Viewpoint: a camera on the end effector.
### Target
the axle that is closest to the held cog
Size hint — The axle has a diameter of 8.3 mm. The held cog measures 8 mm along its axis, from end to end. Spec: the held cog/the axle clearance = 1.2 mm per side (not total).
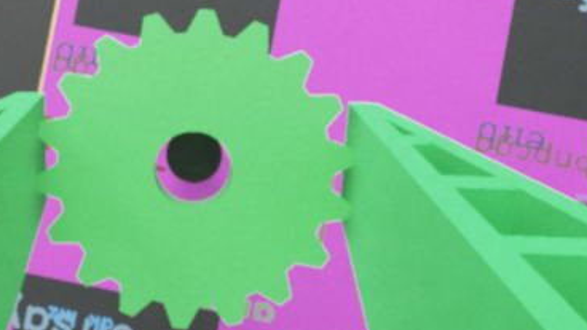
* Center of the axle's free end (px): [194, 154]
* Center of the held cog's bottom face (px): [193, 164]
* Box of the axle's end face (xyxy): [165, 126, 222, 183]
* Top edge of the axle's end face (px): [193, 126]
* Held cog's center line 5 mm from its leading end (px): [193, 168]
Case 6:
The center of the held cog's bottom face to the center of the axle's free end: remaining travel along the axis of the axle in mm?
Hard to tell from nearly end-on: about 0 to 5 mm. A look from the side would settle it.
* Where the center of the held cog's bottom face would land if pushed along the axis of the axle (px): [193, 164]
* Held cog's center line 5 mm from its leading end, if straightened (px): [193, 165]
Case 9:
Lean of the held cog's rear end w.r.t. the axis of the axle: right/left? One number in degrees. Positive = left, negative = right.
0.3
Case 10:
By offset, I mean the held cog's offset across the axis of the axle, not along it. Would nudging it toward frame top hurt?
No
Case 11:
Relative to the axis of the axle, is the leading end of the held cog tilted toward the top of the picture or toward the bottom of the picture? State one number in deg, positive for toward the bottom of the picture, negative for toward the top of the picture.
-4.8
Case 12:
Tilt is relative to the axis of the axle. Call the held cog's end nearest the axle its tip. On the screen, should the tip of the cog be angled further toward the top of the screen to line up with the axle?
No
